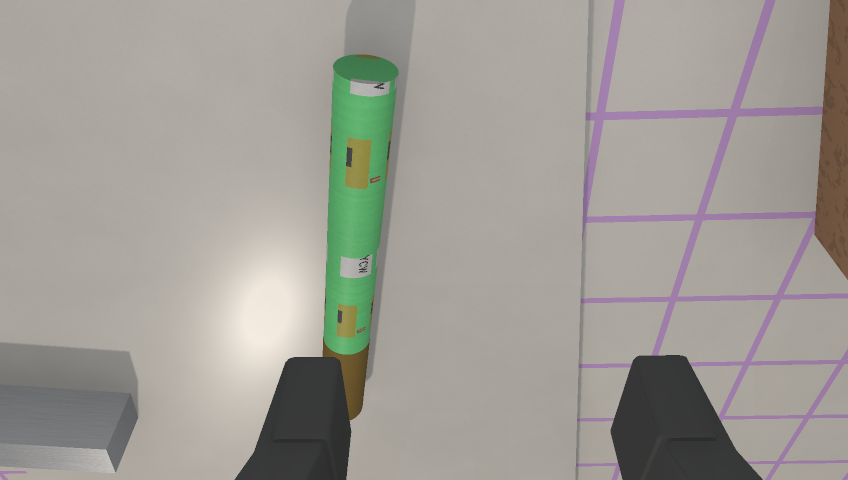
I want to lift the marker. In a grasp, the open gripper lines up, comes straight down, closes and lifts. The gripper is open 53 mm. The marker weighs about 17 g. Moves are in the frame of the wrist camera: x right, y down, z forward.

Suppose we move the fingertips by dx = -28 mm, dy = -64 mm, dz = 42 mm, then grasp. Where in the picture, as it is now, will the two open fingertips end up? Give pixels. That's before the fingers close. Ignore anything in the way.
(259, 112) and (462, 110)

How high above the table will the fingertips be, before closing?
6 mm

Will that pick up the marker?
Yes.
